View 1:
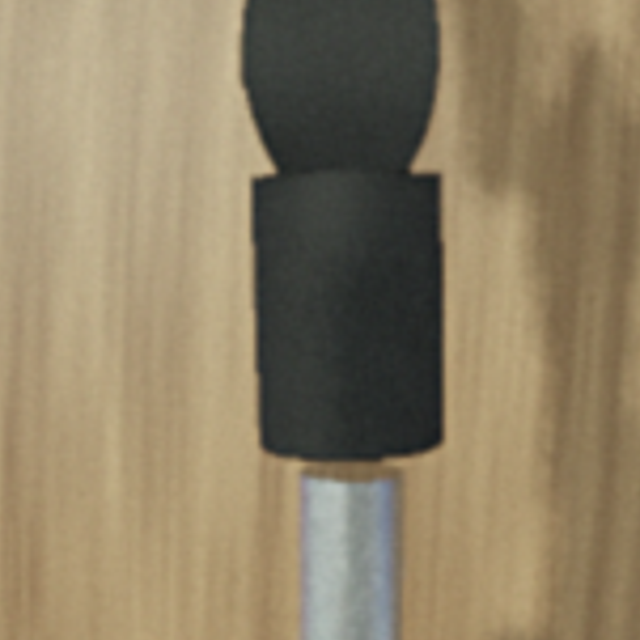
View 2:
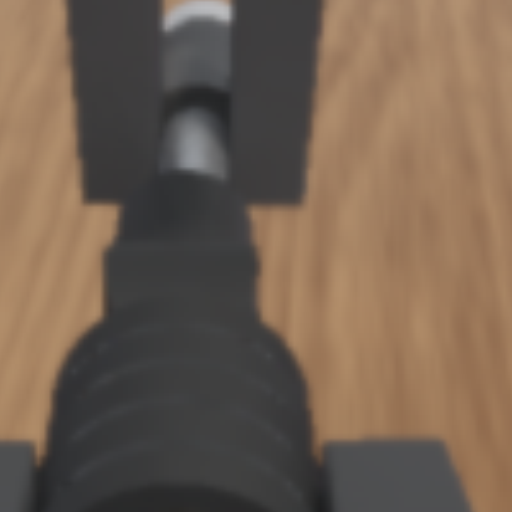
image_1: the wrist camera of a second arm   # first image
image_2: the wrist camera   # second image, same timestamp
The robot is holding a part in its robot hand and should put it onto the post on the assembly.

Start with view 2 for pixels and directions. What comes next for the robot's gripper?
Shift the part 2.9 mm to the far side. Then guide it straight on.
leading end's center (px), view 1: (351,445)
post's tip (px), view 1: (351,471)
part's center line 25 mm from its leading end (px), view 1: (344,72)
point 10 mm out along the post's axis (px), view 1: (353,329)
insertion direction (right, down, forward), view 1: [-0.01, 0.95, 0.31]
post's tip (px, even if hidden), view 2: (185,252)
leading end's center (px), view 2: (184,233)
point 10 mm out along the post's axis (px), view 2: (181,297)
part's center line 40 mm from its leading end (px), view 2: (179,459)
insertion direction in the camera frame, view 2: [0.00, -0.40, 0.92]
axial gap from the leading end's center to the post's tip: 2.5 mm
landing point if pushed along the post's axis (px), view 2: (185,222)
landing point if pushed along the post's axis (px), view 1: (351,480)
